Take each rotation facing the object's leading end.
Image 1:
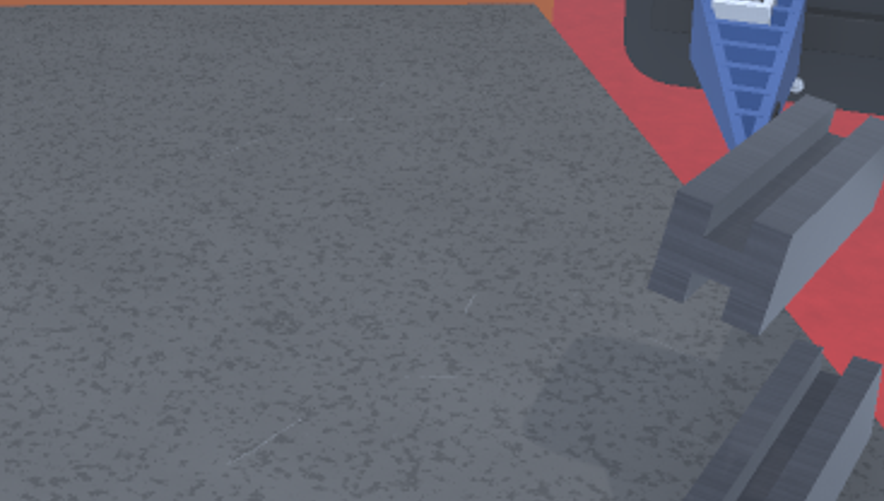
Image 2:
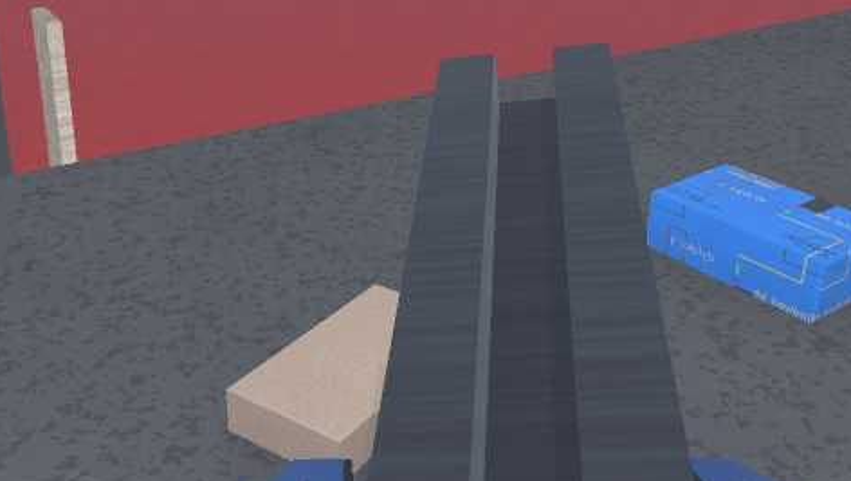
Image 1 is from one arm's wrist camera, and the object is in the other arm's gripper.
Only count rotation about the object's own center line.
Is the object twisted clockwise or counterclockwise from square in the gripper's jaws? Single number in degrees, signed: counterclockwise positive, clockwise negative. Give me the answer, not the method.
-10
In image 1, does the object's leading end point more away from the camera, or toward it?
Toward
